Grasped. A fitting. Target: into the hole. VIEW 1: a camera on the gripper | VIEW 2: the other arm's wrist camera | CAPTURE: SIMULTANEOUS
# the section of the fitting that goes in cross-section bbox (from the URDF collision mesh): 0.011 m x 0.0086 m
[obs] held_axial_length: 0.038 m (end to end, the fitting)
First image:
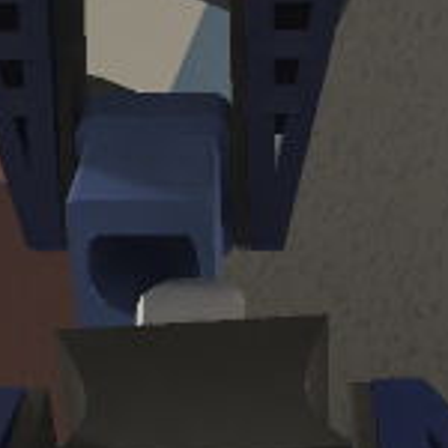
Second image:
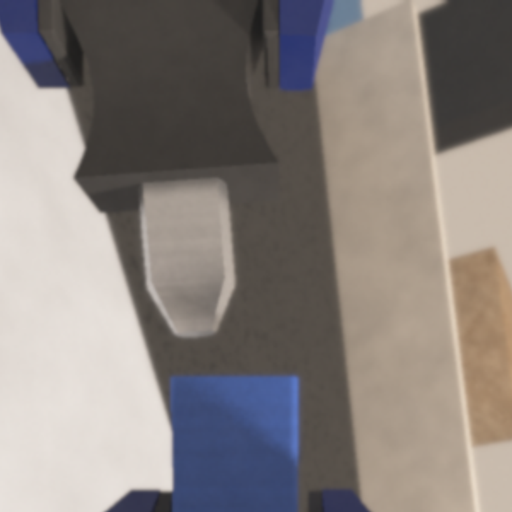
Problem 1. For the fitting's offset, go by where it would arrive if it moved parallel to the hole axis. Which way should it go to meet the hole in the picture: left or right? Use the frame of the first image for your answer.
Left

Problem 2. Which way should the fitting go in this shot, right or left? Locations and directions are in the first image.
It should go left.

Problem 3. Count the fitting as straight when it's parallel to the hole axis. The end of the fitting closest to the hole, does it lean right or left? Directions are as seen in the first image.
It leans left.

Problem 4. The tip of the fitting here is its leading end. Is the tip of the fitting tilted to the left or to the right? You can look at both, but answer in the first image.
The tip is tilted to the left.

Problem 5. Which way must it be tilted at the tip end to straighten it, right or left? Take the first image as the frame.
right

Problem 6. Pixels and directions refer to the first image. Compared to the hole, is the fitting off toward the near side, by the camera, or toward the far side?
Toward the near side, 1.4 mm.
